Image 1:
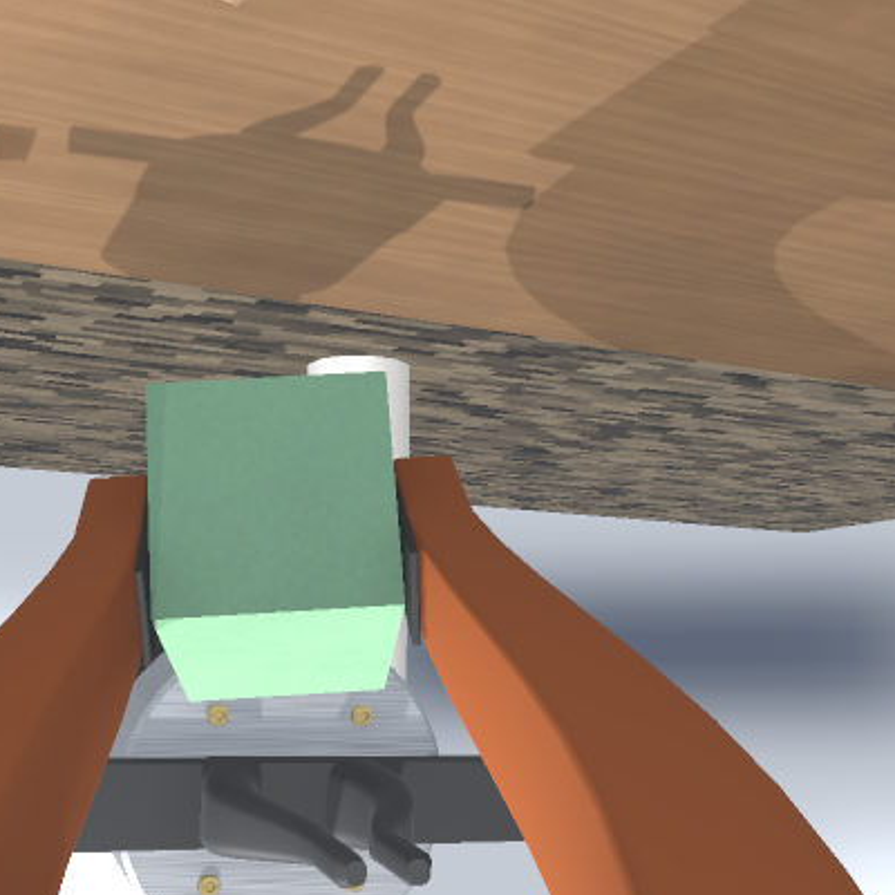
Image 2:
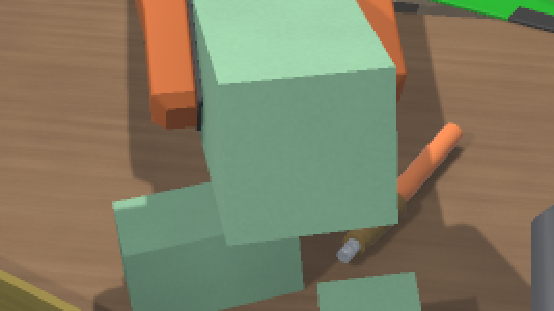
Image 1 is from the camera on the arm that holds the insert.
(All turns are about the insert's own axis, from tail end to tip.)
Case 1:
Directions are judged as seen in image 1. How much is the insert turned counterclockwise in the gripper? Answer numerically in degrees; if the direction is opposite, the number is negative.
-1
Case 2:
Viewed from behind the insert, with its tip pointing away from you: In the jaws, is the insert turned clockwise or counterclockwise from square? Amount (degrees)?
clockwise, 1°
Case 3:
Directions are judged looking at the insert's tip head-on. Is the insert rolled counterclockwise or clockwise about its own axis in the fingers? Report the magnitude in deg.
counterclockwise, 1°
